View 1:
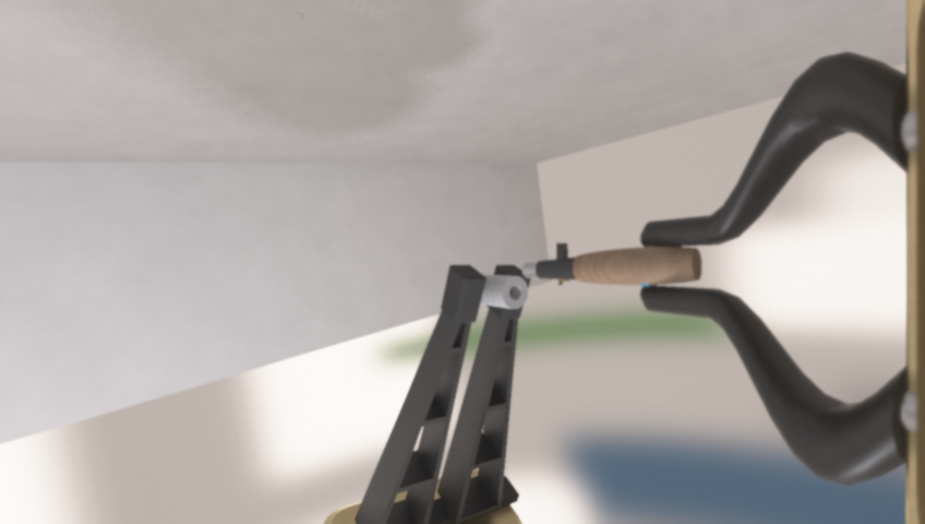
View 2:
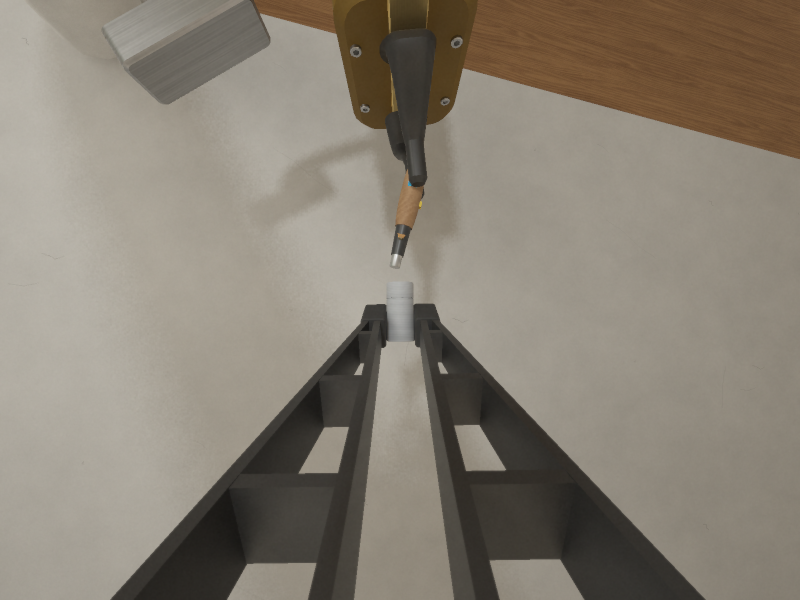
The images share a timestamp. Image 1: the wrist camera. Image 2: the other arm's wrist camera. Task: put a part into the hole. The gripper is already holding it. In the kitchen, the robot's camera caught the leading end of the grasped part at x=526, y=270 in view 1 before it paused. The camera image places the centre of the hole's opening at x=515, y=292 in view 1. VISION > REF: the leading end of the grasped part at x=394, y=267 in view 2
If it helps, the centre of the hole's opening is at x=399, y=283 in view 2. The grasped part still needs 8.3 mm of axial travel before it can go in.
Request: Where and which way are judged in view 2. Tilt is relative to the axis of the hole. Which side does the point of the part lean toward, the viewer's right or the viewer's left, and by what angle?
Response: The viewer's left, 13.4°

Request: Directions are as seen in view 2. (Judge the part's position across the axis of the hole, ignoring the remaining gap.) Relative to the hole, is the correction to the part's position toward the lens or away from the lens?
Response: Toward the lens

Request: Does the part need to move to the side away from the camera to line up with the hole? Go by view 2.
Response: No

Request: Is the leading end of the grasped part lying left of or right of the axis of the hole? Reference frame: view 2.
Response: left

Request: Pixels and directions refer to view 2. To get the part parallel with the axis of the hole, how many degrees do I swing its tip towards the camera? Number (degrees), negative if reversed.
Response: -2.4

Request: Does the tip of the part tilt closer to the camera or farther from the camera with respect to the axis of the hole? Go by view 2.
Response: closer

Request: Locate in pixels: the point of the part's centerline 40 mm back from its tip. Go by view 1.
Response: x=656, y=265

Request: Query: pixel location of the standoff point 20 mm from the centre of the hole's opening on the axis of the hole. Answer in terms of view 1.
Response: x=558, y=296

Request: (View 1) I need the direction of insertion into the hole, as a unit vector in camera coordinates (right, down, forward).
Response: [-0.53, 0.00, 0.85]

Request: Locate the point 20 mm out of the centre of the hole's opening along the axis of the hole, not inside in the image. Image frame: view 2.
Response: x=399, y=236

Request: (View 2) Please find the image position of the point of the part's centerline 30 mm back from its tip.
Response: x=408, y=204

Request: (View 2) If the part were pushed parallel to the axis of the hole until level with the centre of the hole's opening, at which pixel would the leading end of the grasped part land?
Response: x=394, y=285

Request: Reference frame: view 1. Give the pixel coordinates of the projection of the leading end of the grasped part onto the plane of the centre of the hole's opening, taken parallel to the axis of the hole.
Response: x=510, y=269

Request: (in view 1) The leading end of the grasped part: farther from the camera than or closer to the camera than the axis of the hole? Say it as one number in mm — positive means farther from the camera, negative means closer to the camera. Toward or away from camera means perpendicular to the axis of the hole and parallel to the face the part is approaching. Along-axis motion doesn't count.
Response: -2.8

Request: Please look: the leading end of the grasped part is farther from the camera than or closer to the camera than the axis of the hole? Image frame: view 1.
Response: closer

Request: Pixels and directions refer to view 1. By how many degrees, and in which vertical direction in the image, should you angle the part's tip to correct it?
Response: 3.4° up

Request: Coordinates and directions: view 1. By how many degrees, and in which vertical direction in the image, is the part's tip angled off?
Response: 3.4° down
